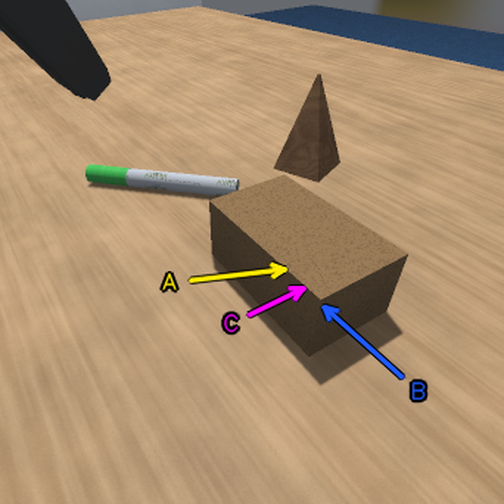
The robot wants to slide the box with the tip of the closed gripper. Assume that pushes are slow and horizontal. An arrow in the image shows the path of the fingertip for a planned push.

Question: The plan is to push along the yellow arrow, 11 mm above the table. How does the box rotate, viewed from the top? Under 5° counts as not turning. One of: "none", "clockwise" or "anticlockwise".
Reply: none
